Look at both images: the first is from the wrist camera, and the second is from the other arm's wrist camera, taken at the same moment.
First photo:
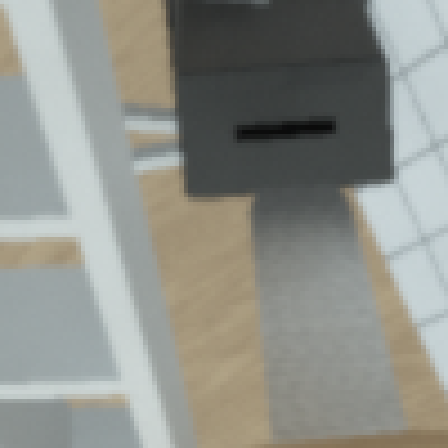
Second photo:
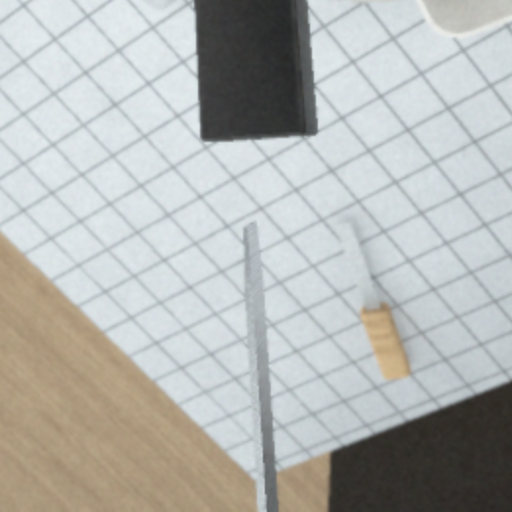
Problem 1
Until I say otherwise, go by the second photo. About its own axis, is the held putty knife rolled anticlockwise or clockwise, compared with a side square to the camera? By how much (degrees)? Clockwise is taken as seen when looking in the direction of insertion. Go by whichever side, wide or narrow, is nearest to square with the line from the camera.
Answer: Anticlockwise, 9°
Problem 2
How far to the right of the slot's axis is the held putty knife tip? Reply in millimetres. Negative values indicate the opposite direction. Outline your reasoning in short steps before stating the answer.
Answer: Tip at [250, 223], slot at [264, 138]
Gap along the axis ≈ 11.9 mm
Pushed straight in, it lands at [245, 139]
Its miss has a component of 19.1 px to the left
Scale that way ≈ 6.66 px/mm
Offset = 19.1 / 6.66 = 2.9 mm
Answer: -2.9
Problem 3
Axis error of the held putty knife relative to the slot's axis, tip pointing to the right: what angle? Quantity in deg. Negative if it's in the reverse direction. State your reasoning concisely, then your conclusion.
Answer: Tip at [250, 223]
30 mm back along its center line: [265, 459]
If it were straight, that would be at [264, 459]
The difference has a component of 1.3 px to the right
At about 7.36 px/mm, that's 1.3 / 7.36 = 0.2 mm
Its back end leans asin(0.2 / 30) = 0° that way
Answer: 0
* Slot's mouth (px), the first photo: [286, 130]
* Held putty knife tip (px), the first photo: [296, 188]
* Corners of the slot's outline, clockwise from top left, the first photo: [234, 125], [336, 117], [337, 134], [236, 142]
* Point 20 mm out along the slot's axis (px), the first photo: [295, 186]
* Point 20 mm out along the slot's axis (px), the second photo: [273, 283]
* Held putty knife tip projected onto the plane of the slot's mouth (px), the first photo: [290, 155]
